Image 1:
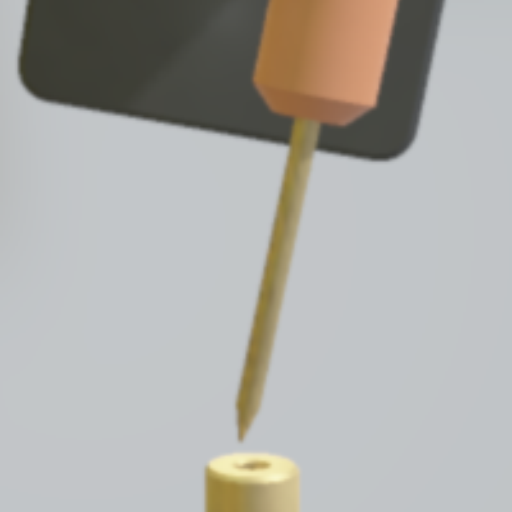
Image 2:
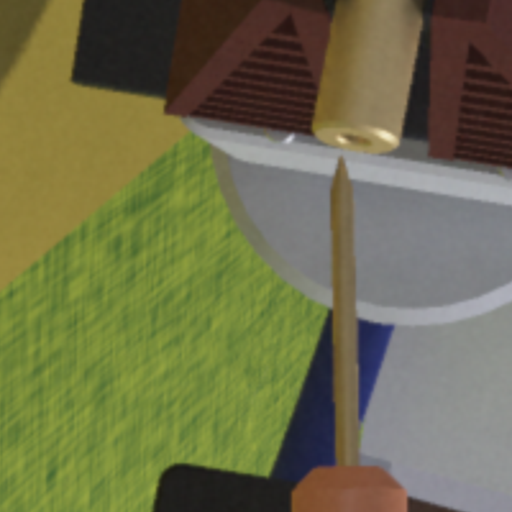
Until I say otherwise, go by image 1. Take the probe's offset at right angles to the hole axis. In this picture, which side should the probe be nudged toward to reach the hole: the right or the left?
It should be nudged toward the right.
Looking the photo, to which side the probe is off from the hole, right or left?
Left
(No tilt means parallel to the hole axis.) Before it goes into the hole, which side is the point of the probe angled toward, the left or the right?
It's angled toward the left.
